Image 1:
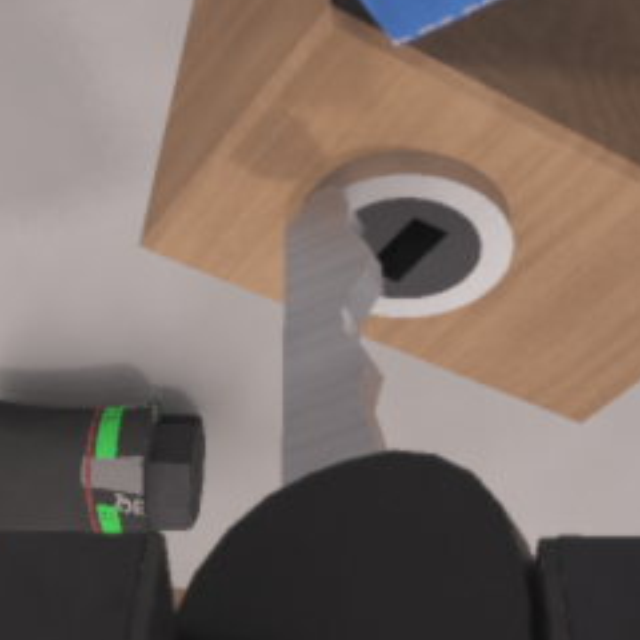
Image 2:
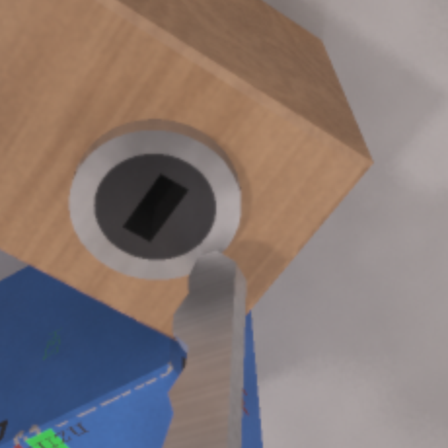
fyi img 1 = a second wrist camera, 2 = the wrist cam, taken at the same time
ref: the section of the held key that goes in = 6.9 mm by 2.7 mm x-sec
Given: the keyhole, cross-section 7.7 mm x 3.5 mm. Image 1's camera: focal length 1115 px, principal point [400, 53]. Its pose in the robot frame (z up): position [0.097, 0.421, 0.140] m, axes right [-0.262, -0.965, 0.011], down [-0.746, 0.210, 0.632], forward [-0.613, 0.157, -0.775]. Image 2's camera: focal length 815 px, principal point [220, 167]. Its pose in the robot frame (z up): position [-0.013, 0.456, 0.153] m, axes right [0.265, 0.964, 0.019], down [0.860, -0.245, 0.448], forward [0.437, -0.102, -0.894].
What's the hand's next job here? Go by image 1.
Swing the held key's back end 4° to the left and 7° away from the viewer, pivoting on its tip. Roll it 32° anticlockwise, as seen from its back end. Move the held key 0.62 cm to the right and 0.64 cm away from the viewer. Then guide it straight in.
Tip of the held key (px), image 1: [331, 200]
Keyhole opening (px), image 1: [405, 250]
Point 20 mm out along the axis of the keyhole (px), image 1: [410, 468]
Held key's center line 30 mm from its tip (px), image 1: [345, 533]
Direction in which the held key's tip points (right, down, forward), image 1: [-0.08, -0.53, 0.84]
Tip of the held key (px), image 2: [212, 262]
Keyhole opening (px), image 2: [155, 208]
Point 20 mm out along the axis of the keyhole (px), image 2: [143, 326]
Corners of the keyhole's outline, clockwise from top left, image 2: [160, 173], [189, 189], [150, 242], [122, 226]
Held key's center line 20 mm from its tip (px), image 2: [200, 408]
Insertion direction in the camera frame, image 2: [-0.02, -0.45, 0.89]
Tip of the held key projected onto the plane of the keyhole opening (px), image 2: [212, 260]
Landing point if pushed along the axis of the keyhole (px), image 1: [331, 196]
